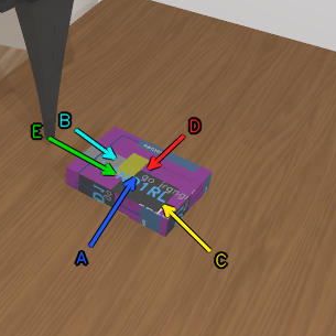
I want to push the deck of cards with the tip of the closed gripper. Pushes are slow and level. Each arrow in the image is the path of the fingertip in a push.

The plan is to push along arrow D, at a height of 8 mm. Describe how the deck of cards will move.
It slides along with almost no turn.
